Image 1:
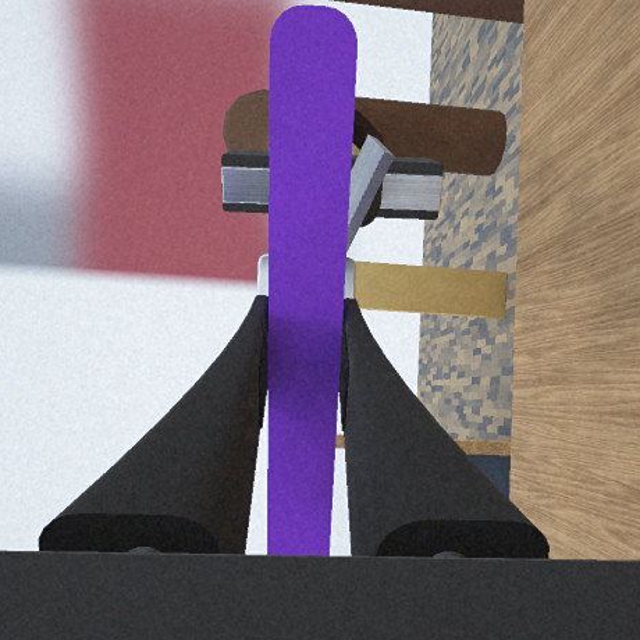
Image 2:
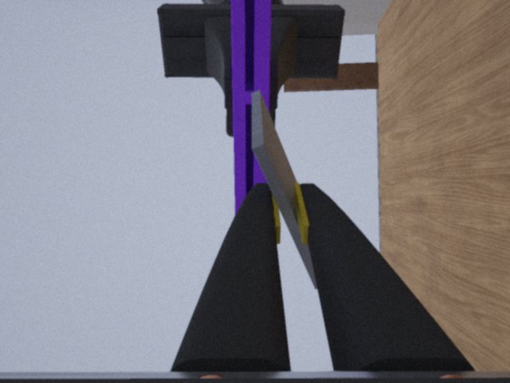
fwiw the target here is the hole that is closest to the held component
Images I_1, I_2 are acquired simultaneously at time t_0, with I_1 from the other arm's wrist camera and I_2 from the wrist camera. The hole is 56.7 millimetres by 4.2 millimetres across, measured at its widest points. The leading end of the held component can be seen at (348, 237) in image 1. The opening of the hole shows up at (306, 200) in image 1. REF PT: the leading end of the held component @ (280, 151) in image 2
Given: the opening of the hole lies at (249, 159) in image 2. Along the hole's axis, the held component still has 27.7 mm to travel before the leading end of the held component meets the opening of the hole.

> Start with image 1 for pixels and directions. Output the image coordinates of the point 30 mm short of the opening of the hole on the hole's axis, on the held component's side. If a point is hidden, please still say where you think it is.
(307, 185)
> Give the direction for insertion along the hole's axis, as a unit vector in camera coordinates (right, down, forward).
[0.03, 0.38, -0.92]
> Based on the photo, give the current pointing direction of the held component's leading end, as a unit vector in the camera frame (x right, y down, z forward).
[0.03, 0.41, -0.91]
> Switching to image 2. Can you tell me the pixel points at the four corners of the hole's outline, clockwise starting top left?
(245, 104), (254, 104), (253, 207), (245, 207)
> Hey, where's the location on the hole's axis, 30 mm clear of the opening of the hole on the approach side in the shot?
(249, 184)
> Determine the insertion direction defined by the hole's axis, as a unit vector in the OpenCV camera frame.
[-0.01, -0.45, 0.89]
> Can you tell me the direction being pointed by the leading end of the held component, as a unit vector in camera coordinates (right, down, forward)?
[-0.01, -0.48, 0.88]
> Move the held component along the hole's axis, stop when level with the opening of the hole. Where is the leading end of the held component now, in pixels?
(276, 130)
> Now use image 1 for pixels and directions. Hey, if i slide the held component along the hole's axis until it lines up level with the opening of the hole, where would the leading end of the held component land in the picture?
(354, 259)
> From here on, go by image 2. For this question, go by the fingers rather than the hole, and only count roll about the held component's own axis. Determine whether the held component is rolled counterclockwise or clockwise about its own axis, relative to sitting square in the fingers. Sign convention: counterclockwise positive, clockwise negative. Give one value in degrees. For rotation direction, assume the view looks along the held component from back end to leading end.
22.8
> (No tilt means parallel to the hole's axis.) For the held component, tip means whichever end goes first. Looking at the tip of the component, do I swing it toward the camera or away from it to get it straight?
Away
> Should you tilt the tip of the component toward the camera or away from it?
away
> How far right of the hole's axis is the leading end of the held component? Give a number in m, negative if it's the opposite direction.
0.0146
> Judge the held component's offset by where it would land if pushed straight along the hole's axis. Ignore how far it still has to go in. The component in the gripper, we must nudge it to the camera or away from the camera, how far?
Away from the camera, 14.1 mm.
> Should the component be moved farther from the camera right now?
Yes
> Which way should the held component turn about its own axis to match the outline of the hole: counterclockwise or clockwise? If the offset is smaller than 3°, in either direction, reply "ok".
clockwise
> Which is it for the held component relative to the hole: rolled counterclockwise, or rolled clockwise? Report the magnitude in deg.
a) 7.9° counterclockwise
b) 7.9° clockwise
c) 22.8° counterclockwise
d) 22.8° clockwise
c
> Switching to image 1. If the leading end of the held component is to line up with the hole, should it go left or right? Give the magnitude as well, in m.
0.0127 m left
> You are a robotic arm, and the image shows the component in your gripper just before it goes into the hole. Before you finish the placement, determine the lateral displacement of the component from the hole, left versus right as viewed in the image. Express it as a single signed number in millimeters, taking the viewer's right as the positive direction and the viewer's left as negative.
+12.7 mm
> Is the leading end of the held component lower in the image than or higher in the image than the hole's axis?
lower
